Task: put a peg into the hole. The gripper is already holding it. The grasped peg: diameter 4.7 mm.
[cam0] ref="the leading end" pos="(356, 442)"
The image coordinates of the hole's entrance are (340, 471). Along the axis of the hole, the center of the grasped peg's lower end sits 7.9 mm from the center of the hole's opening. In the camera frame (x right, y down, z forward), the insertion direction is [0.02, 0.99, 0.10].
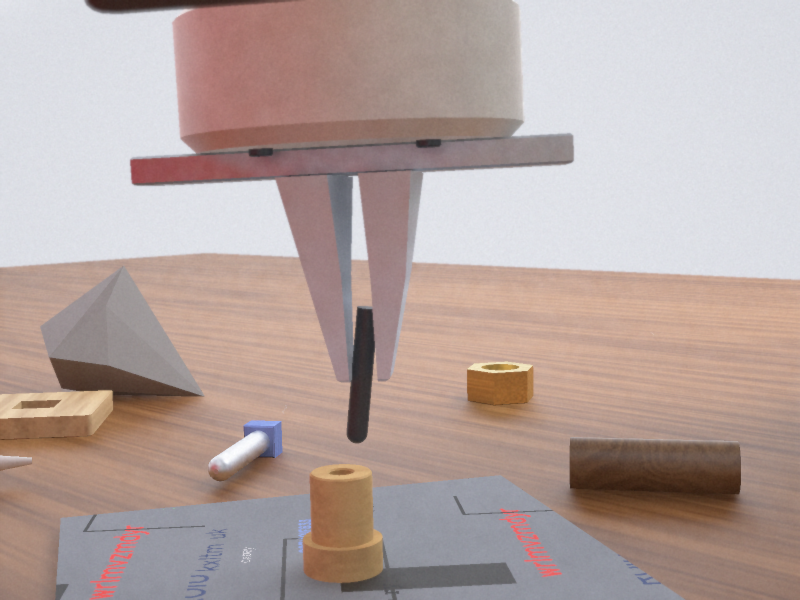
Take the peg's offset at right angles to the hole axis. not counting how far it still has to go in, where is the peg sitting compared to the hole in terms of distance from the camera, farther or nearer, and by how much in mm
nearer, 5.7 mm
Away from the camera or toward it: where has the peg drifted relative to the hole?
Toward it
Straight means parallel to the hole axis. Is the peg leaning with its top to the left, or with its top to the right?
Top to the right
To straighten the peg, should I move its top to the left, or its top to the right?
Top to the left
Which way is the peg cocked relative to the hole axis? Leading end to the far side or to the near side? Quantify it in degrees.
1° to the far side
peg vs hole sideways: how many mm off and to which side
3.6 mm, right
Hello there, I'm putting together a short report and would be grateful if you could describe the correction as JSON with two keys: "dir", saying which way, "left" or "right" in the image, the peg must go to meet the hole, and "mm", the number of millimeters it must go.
{"dir": "left", "mm": 3.6}
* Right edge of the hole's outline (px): (353, 471)
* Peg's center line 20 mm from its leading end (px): (363, 354)
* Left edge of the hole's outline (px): (328, 471)
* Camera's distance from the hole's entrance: 25.2 cm
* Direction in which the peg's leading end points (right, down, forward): [-0.09, 0.99, 0.12]
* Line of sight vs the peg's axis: 76°
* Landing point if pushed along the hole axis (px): (357, 477)
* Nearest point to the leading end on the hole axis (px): (339, 437)
